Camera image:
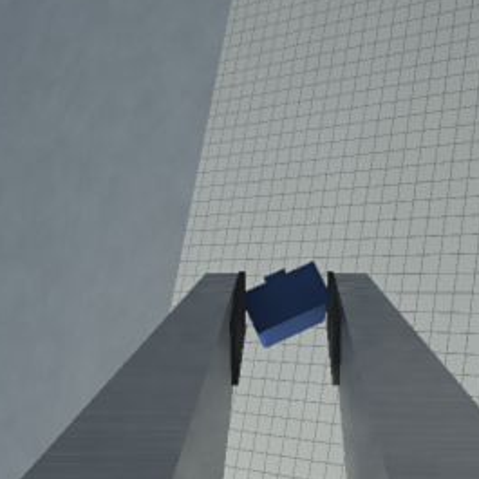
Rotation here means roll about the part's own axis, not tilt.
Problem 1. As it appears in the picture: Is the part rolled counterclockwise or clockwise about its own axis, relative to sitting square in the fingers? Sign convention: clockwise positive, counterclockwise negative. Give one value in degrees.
-25
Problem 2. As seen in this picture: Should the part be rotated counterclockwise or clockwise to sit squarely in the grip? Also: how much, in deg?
clockwise, 25°
